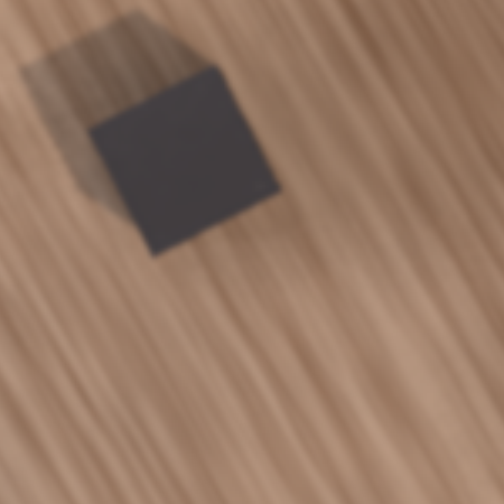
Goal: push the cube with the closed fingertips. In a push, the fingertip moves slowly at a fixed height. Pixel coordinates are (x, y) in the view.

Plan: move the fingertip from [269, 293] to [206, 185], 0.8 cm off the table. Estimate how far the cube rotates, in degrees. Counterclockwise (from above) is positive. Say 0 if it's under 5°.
0

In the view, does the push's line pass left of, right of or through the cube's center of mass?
Through it

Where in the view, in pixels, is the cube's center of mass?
[188, 159]

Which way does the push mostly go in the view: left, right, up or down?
up
